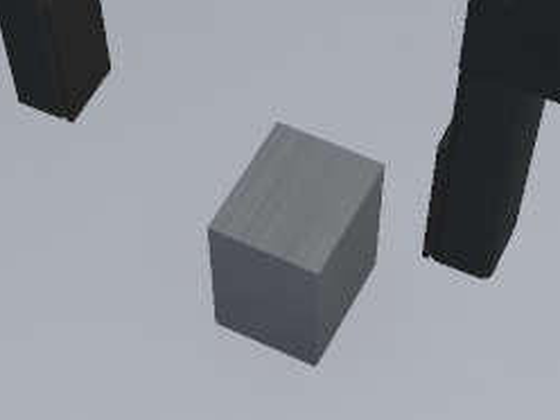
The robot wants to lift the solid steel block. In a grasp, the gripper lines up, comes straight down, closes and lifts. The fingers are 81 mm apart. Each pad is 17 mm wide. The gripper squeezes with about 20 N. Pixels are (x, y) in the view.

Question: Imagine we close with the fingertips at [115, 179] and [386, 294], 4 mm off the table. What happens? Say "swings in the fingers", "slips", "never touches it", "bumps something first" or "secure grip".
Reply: secure grip
